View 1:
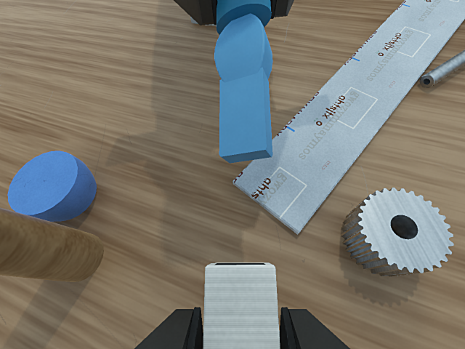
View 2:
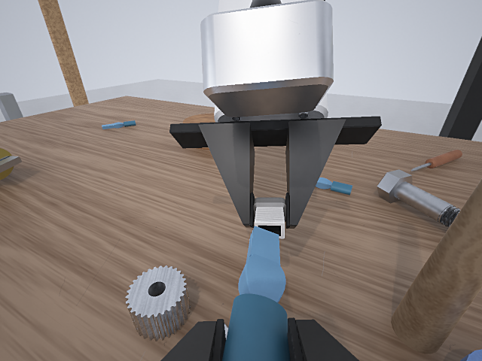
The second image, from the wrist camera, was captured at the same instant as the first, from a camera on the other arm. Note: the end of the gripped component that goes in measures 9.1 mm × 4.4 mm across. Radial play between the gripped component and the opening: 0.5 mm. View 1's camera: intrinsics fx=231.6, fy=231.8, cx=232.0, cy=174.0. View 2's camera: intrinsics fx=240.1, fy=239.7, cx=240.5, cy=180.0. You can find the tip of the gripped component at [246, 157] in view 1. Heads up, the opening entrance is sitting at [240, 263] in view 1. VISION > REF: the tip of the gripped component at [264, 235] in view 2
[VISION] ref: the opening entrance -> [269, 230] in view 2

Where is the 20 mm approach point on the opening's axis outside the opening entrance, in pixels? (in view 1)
[238, 171]

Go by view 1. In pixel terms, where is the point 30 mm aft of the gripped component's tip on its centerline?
[243, 29]

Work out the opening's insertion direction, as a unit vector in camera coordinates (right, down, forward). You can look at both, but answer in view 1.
[0.01, 0.95, -0.31]

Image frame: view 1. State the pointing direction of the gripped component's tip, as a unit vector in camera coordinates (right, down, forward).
[0.01, 0.96, -0.27]

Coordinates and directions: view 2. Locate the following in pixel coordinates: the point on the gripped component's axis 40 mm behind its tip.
[258, 342]

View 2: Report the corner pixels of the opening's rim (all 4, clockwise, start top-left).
[257, 225], [281, 225], [280, 236], [258, 235]

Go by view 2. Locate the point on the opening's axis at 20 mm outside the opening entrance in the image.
[268, 260]

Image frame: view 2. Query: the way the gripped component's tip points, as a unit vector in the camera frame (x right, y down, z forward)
[0.12, -0.32, 0.94]

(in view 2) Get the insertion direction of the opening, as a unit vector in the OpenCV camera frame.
[0.12, -0.36, 0.93]

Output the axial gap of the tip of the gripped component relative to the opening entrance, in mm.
19.3 mm

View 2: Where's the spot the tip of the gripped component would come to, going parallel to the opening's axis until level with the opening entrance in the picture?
[265, 209]

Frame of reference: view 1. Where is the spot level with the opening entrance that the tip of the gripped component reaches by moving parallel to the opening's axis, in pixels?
[249, 267]

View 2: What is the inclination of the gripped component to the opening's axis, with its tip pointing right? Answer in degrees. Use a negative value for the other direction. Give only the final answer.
0

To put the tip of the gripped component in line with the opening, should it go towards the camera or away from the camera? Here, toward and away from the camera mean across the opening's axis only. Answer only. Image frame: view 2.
Away

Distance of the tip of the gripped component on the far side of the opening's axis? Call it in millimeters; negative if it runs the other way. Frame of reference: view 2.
-10.5

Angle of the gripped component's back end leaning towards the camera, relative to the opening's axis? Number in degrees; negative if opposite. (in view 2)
2

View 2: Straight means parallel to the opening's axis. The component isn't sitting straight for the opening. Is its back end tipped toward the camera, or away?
Toward

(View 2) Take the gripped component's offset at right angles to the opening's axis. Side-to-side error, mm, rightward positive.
-1.9 mm

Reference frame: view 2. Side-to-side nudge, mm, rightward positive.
1.9 mm

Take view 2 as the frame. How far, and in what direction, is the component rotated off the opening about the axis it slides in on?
22 degrees clockwise

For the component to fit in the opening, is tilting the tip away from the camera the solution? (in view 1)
No

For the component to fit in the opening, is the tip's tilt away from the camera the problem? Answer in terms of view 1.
Yes

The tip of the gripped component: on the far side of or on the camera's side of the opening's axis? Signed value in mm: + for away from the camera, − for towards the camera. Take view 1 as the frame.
-10.5

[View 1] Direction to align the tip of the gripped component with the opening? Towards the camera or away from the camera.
Away
